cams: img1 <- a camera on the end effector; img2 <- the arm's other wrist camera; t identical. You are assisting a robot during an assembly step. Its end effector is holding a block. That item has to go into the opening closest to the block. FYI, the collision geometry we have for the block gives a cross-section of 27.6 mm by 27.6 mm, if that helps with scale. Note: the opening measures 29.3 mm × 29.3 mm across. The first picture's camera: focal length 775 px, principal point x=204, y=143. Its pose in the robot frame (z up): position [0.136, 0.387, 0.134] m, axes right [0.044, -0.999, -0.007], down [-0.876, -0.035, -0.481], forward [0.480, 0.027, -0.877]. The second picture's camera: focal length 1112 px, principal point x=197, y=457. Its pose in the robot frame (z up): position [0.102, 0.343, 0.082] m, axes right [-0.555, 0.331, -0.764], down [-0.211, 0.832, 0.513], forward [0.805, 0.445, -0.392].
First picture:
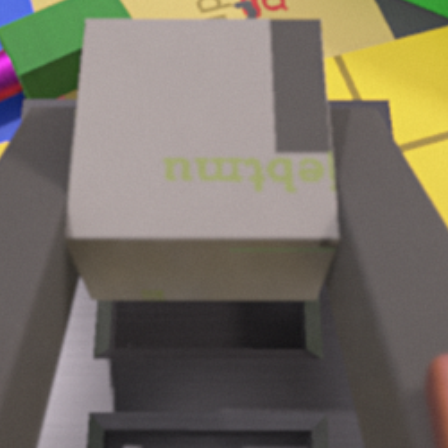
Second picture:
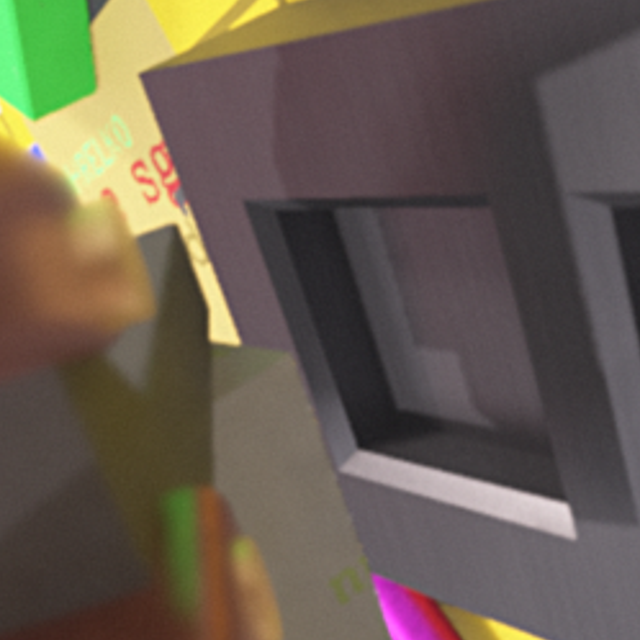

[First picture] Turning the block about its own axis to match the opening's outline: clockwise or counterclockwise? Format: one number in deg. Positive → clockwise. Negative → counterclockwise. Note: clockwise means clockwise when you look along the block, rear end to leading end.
0
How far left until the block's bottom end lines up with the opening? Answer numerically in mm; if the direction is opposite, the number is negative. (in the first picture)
-1
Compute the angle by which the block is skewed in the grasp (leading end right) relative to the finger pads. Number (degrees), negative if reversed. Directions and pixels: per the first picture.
1
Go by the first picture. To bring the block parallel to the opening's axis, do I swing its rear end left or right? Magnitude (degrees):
0 deg
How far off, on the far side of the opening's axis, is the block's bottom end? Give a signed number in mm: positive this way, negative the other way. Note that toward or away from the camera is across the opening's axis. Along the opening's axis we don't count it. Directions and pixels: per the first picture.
0
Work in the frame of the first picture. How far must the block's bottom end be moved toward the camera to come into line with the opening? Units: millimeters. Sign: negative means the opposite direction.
0
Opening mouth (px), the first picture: x=208, y=250
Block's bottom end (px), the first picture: x=203, y=198
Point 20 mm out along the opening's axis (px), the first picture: x=207, y=196
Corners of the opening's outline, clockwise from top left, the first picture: x=119, y=166, x=297, y=166, x=308, y=345, x=107, y=345
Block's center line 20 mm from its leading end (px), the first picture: x=202, y=121
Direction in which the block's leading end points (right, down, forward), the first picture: [0.01, 0.48, 0.88]
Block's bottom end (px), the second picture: x=246, y=472
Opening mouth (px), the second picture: x=398, y=358
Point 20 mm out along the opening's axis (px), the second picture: x=243, y=466
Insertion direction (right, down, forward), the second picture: [0.76, -0.51, 0.39]
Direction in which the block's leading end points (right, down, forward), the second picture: [0.76, -0.51, 0.39]
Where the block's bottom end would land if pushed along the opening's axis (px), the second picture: x=402, y=364
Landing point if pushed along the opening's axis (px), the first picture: x=204, y=252
